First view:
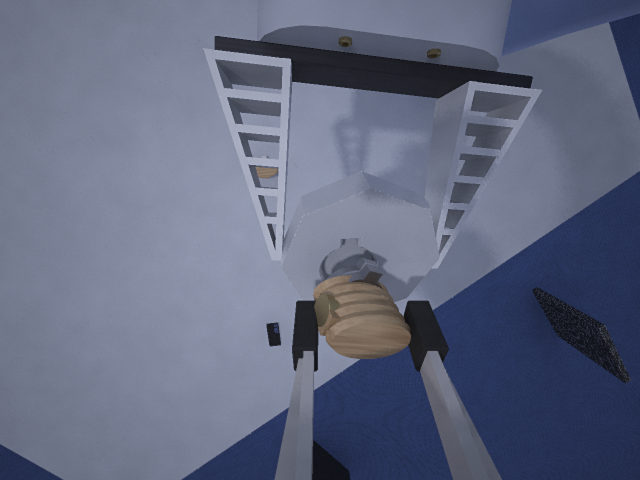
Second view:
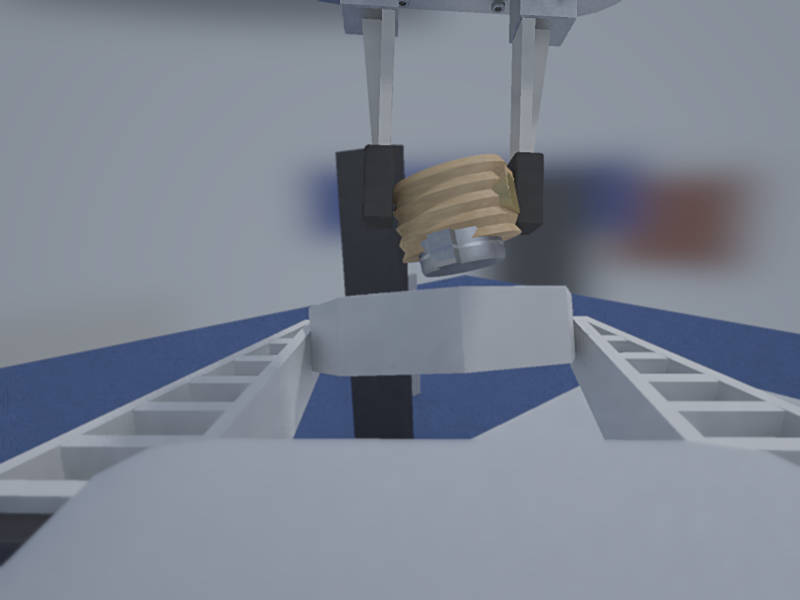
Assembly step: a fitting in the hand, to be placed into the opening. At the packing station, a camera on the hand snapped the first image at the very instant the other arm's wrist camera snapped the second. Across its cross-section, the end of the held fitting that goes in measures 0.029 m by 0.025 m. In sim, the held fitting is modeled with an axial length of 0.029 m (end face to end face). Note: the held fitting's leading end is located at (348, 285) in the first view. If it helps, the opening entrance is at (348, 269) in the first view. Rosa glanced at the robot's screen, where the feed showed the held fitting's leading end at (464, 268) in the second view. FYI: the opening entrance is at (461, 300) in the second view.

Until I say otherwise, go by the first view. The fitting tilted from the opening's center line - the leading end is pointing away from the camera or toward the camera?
toward

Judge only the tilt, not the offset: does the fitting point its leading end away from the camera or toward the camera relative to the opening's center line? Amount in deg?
toward, 2°

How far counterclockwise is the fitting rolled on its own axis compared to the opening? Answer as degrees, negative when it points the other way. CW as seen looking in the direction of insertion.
-27

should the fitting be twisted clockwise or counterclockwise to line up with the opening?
counterclockwise

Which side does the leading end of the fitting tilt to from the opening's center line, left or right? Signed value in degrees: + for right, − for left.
-8

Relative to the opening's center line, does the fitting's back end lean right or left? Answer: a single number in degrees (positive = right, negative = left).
8

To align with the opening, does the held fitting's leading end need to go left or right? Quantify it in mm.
right, 2 mm

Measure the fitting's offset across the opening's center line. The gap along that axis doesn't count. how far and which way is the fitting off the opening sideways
2 mm left
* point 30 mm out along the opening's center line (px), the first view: (362, 322)
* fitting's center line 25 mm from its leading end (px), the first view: (369, 333)
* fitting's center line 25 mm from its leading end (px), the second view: (447, 186)
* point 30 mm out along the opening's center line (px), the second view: (455, 198)
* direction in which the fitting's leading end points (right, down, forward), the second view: [0.20, 0.98, -0.07]
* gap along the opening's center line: 10 mm
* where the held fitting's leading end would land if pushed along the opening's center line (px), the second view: (466, 300)
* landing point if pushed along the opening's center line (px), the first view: (344, 271)
